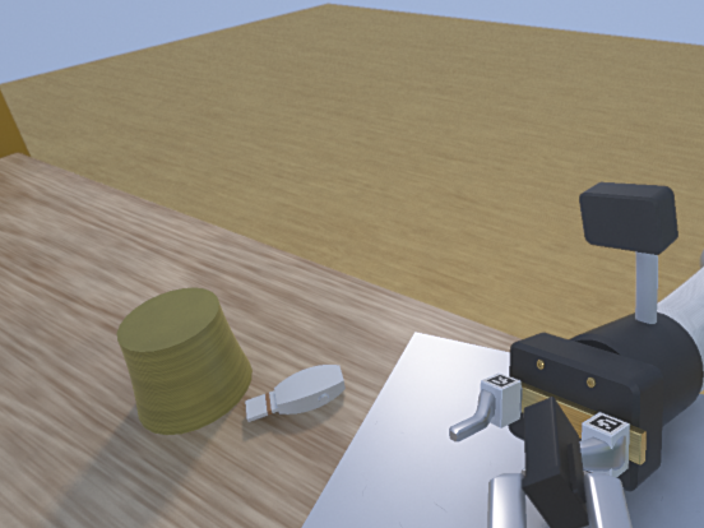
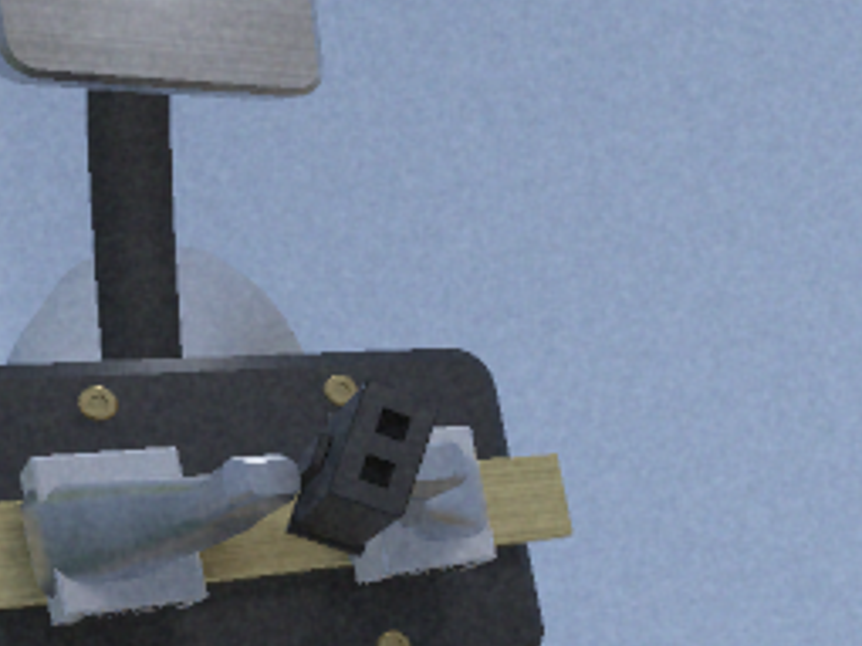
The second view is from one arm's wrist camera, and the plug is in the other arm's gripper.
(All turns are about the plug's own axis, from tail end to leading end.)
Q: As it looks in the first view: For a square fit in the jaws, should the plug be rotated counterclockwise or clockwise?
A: Clockwise
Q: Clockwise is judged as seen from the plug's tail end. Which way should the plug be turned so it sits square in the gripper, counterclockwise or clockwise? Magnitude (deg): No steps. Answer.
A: Clockwise, 28 degrees
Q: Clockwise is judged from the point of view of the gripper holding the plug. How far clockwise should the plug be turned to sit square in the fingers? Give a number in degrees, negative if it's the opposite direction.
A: 28
